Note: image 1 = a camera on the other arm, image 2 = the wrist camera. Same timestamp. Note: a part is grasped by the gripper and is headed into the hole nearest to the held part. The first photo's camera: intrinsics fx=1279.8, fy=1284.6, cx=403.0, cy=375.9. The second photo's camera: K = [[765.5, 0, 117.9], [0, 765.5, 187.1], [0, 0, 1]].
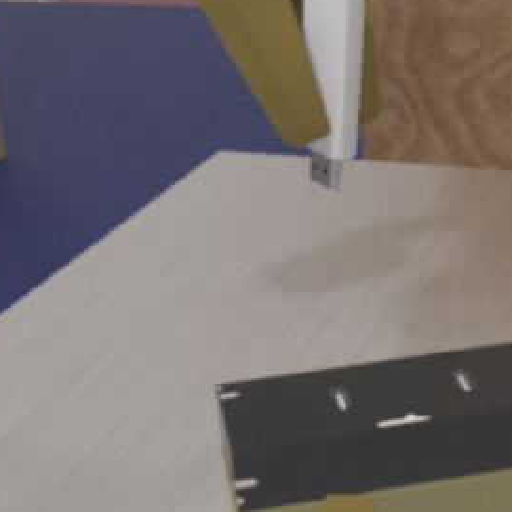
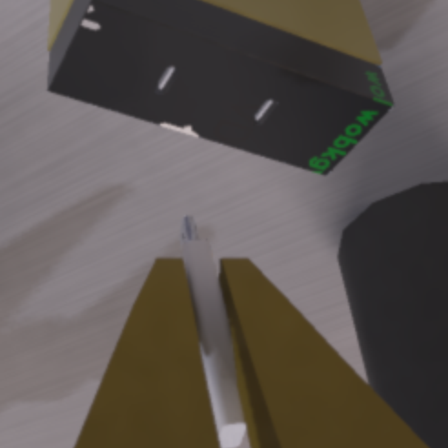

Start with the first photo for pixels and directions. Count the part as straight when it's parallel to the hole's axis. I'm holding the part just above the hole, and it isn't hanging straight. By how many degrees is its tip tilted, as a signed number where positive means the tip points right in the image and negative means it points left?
-6°
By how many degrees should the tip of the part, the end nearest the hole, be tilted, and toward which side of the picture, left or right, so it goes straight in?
6° to the right
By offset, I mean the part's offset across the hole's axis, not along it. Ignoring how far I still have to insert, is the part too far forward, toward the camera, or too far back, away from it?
It's too far back.
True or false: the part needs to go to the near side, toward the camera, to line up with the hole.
True
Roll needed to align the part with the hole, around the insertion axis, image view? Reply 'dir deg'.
cw 23
